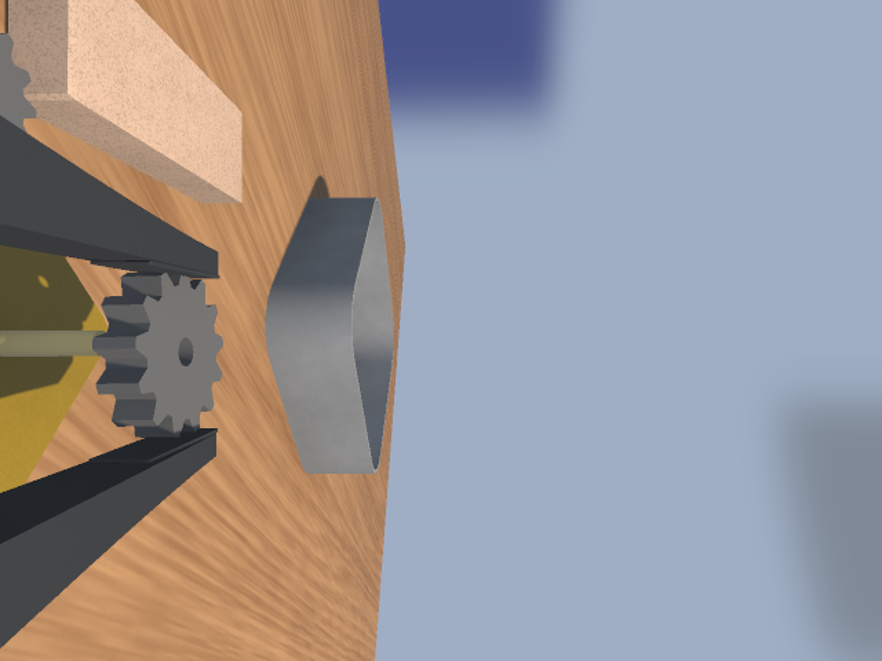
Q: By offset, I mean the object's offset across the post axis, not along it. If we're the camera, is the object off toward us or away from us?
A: toward us
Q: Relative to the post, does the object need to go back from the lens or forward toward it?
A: Back from the lens, 2.0 mm.
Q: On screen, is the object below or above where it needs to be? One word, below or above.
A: below
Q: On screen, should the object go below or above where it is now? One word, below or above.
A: above
